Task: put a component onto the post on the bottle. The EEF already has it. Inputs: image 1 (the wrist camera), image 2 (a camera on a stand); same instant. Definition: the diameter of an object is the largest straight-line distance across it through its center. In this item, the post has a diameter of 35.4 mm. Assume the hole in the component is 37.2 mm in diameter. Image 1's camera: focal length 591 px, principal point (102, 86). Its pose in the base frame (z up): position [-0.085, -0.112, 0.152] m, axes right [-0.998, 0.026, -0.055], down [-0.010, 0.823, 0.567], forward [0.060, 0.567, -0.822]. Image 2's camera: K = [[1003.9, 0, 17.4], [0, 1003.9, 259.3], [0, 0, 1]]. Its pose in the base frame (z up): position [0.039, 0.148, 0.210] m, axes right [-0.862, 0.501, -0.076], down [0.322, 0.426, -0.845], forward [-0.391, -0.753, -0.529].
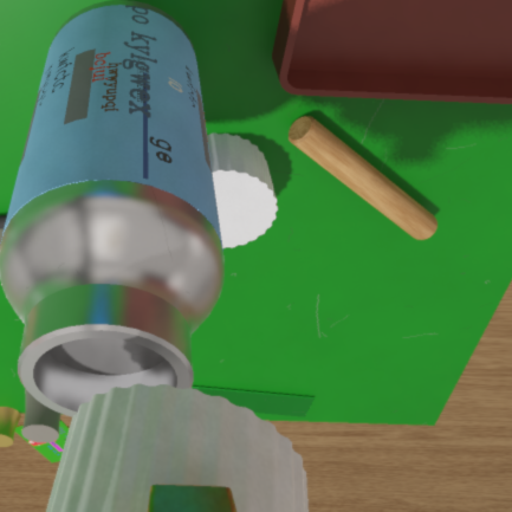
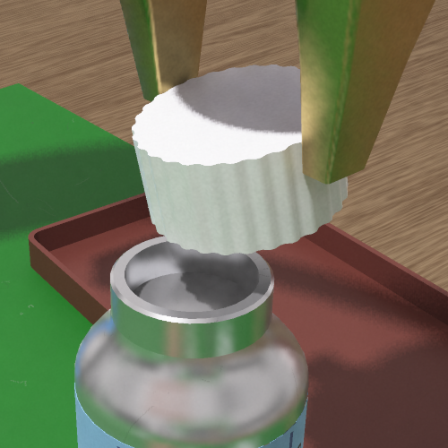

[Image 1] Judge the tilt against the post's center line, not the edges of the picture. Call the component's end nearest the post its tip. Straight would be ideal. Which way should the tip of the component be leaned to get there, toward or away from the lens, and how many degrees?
Toward the lens, 4°

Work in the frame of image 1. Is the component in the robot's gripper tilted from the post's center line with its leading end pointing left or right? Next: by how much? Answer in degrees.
Right, 10°

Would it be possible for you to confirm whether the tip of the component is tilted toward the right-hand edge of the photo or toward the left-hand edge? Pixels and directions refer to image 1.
It is tilted toward the right-hand edge.

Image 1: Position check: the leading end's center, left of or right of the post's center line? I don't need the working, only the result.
Right

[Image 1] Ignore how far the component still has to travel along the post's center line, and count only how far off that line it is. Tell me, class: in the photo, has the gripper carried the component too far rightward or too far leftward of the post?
It has carried it too far rightward.
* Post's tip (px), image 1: (104, 380)
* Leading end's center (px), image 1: (183, 458)
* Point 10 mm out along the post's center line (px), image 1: (101, 432)
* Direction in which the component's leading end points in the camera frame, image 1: [0.23, -0.50, 0.84]
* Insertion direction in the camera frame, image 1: [0.05, -0.57, 0.82]
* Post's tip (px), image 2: (191, 273)
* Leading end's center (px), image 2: (246, 197)
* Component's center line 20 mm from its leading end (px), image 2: (233, 116)
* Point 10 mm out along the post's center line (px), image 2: (191, 234)
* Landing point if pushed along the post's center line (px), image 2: (243, 251)
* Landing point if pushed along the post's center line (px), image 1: (179, 383)
